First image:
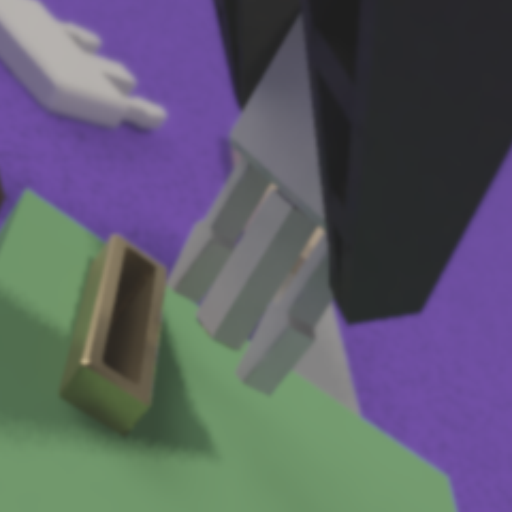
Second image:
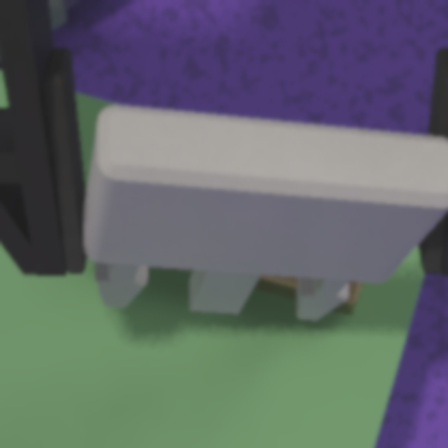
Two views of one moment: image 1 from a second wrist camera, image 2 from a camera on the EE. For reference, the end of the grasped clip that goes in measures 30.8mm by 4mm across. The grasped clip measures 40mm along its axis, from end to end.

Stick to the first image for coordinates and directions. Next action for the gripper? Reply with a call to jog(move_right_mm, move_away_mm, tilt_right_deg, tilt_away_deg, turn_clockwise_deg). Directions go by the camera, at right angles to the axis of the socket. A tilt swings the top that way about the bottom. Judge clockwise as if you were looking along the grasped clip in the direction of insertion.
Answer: jog(-9.1, -2.2, 6, -10, 16)
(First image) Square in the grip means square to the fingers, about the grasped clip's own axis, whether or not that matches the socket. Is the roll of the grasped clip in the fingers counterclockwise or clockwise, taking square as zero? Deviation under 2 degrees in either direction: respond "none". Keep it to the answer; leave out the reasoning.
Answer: none
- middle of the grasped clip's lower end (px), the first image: (215, 336)
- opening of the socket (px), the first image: (131, 309)
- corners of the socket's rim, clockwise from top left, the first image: (125, 244), (156, 266), (139, 386), (101, 362)
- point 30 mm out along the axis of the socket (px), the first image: (295, 88)
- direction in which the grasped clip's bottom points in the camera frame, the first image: [-0.55, 0.78, 0.31]
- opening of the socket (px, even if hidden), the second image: (233, 236)
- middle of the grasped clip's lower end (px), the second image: (213, 297)
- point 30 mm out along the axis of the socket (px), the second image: (228, 126)
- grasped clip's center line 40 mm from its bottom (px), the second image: (285, 154)
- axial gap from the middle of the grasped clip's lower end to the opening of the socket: 2.9 mm
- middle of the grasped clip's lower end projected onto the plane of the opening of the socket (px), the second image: (214, 305)
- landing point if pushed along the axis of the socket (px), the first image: (200, 354)
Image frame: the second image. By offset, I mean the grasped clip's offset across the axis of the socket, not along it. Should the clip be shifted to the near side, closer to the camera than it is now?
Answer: No
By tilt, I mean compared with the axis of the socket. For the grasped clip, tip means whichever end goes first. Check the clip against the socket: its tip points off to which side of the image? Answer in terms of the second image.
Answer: Left
